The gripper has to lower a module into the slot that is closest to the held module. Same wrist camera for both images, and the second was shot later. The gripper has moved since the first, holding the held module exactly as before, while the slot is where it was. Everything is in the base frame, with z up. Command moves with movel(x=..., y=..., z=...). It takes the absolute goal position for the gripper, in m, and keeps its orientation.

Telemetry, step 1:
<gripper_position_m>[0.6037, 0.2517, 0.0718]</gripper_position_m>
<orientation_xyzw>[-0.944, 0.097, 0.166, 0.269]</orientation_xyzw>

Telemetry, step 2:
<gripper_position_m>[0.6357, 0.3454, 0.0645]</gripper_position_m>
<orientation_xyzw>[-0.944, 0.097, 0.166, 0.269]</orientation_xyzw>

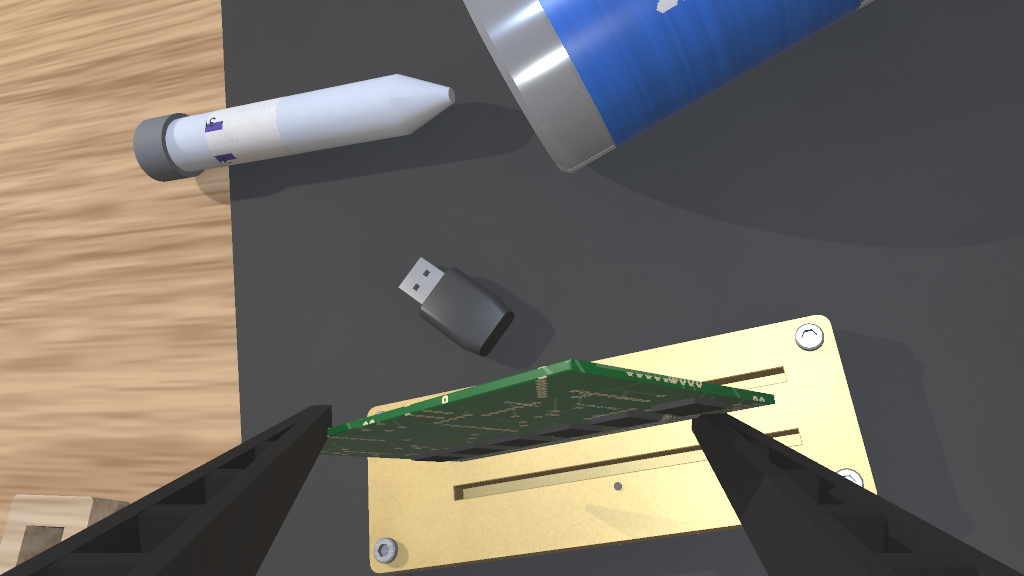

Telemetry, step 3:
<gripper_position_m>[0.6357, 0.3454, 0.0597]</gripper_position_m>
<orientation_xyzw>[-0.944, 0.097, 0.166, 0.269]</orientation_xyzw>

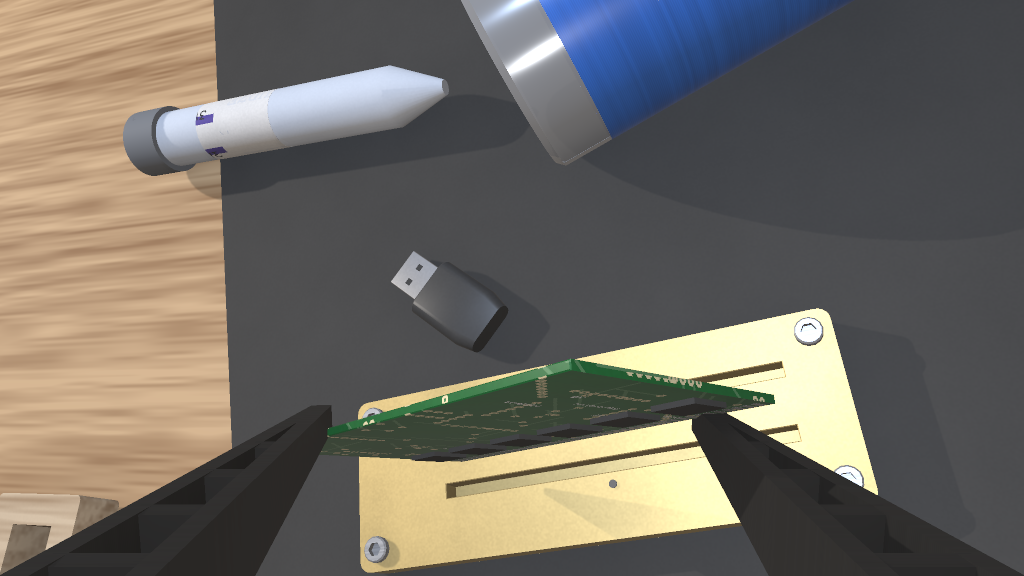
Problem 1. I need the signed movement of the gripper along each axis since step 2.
[0.0000, 0.0000, -0.0048]
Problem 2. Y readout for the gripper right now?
0.3454 m
